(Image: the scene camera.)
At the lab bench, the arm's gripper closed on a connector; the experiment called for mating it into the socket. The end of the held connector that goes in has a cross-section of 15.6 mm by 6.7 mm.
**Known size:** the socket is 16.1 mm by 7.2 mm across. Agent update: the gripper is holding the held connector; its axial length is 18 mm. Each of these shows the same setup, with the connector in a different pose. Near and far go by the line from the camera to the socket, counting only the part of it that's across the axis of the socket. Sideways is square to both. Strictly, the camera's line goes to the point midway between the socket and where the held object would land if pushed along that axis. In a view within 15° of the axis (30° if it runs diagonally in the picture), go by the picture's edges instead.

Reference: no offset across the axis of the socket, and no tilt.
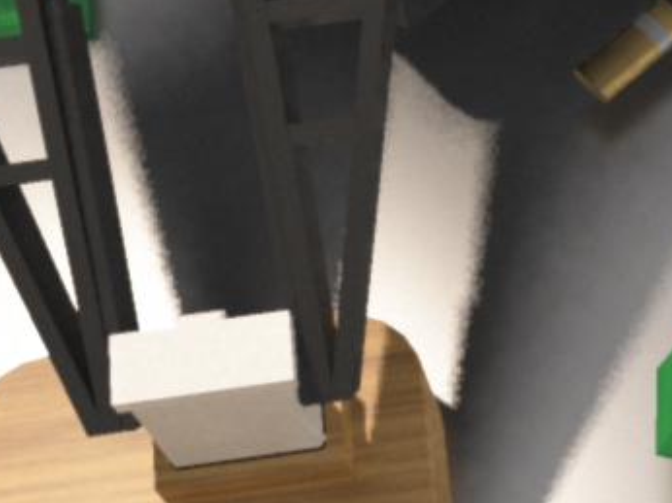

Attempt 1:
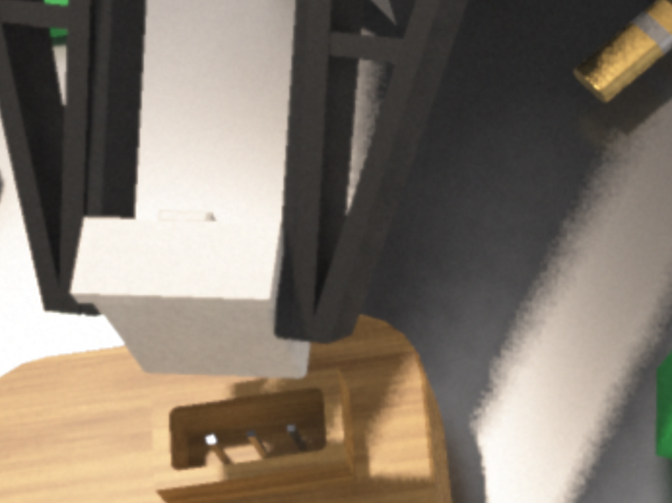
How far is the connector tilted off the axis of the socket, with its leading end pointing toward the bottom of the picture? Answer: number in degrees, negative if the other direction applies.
0
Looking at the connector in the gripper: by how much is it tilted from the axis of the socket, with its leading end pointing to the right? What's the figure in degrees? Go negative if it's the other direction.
0
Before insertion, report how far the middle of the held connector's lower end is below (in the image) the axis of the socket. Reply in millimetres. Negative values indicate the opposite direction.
-1.1
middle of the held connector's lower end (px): x=228, y=344
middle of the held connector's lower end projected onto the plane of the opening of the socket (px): x=273, y=418

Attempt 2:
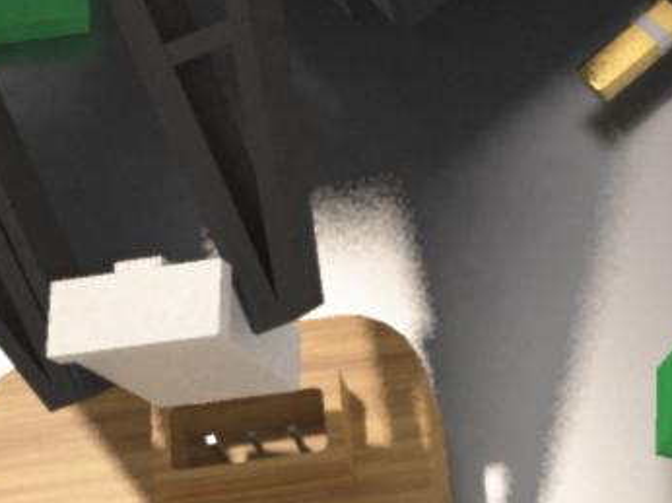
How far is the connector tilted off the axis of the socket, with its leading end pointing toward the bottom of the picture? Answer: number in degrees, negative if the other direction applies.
-5
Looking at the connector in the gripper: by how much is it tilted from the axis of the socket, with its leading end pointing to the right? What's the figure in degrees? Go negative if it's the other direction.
14
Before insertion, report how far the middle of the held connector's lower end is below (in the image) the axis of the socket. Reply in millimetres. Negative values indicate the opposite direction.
-2.3
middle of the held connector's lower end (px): x=230, y=367
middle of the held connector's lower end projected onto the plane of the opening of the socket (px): x=254, y=407

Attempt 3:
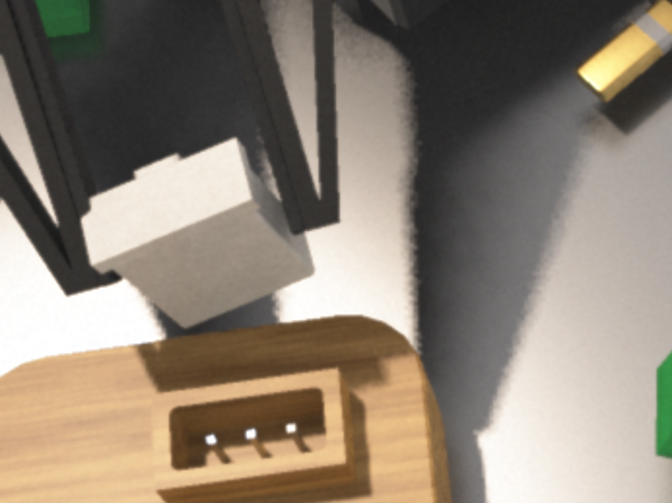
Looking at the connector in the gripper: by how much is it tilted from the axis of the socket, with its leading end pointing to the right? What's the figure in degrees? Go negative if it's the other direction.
10
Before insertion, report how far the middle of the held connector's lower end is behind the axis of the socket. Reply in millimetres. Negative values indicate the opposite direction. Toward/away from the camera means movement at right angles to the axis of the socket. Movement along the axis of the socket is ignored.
14.8
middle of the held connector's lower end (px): x=243, y=276
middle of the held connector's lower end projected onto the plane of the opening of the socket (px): x=247, y=284

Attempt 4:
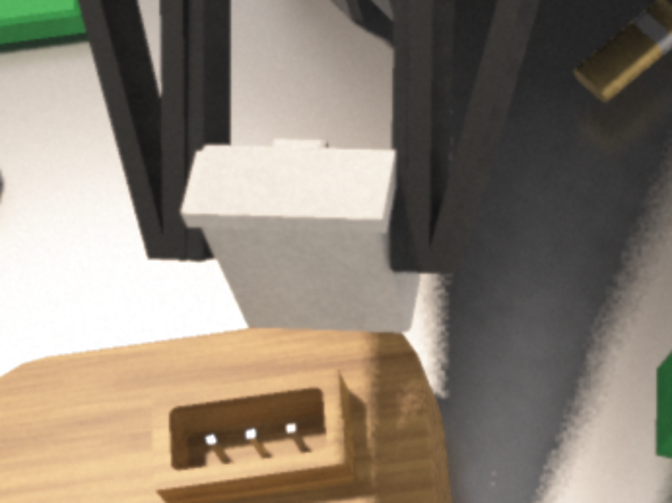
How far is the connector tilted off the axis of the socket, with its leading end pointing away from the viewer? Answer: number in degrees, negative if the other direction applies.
-8
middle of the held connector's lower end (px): x=333, y=301
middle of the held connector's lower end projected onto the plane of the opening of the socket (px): x=378, y=399

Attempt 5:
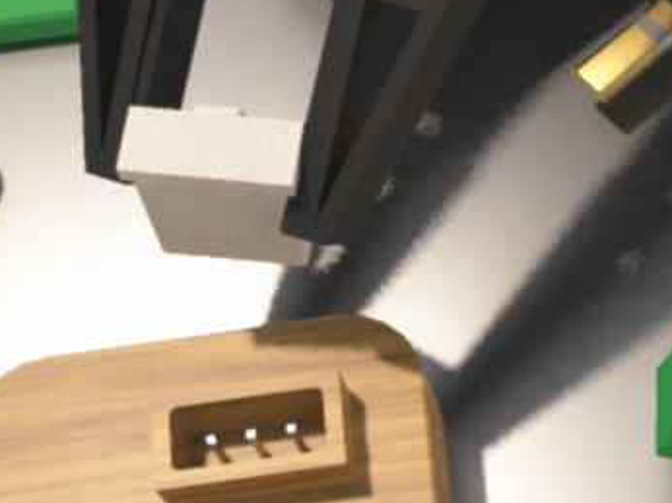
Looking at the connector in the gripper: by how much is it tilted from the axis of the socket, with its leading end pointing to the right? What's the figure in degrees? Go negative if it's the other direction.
-5
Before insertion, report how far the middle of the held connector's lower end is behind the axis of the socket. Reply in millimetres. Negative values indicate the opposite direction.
19.8
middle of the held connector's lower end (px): x=239, y=233
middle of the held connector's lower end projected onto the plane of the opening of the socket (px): x=243, y=240
